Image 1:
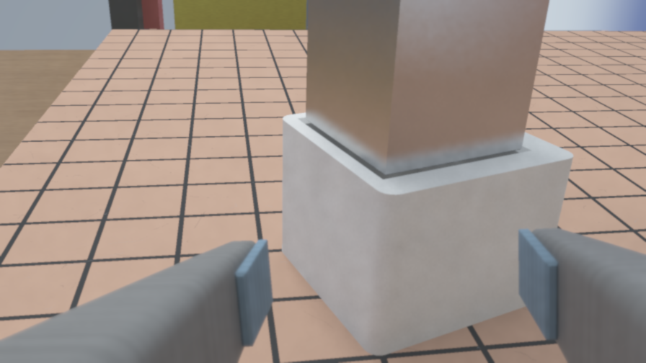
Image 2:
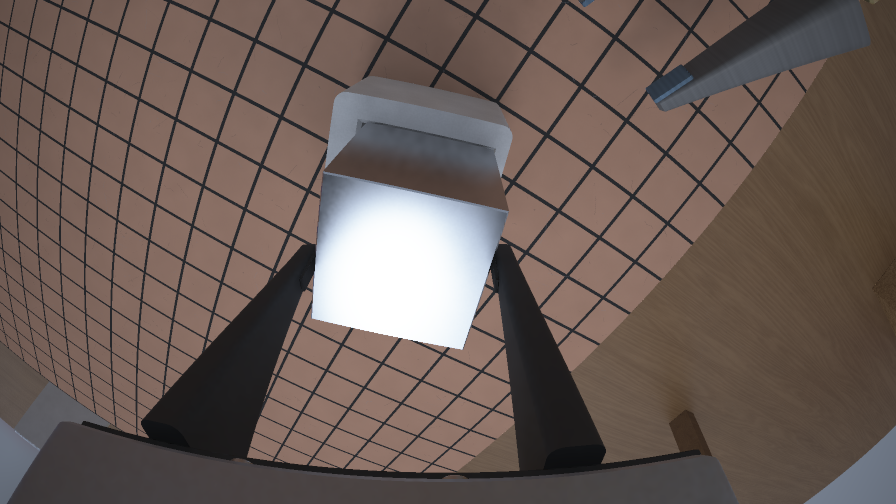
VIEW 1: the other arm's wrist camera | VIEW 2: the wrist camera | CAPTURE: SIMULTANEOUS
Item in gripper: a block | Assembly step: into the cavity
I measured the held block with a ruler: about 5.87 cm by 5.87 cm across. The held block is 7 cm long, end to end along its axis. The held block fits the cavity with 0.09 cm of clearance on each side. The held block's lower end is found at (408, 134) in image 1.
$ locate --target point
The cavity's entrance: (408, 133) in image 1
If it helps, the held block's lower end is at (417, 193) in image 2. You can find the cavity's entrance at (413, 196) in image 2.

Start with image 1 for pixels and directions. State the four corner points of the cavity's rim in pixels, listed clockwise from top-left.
(303, 119), (425, 102), (523, 149), (384, 176)
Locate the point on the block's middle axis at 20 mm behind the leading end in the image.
(413, 83)
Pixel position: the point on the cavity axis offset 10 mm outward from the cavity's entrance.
(410, 108)
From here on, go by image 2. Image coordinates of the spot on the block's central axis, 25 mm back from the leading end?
(412, 215)
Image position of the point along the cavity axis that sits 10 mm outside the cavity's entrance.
(411, 204)
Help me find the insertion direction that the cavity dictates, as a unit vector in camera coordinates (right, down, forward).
[0.03, -0.50, 0.87]
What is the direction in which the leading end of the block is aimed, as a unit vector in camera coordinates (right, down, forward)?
[0.03, -0.49, 0.87]
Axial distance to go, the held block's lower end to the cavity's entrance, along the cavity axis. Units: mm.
0.8 mm
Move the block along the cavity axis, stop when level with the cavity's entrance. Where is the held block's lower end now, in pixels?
(417, 192)
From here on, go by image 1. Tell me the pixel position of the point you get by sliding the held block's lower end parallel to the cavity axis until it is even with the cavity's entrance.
(408, 136)
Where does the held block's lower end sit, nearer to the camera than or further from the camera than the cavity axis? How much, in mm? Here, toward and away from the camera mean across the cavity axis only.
nearer, 2.9 mm
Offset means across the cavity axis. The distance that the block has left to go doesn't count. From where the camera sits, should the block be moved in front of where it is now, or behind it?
behind
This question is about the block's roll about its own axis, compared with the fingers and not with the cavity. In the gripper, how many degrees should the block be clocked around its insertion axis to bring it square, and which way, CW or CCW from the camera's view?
13° CCW
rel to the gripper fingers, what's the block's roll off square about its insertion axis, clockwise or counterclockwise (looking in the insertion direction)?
clockwise
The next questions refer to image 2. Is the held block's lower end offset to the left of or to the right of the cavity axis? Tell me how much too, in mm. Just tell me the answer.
right, 1.7 mm
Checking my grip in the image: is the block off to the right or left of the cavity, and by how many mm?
Right, 1.7 mm
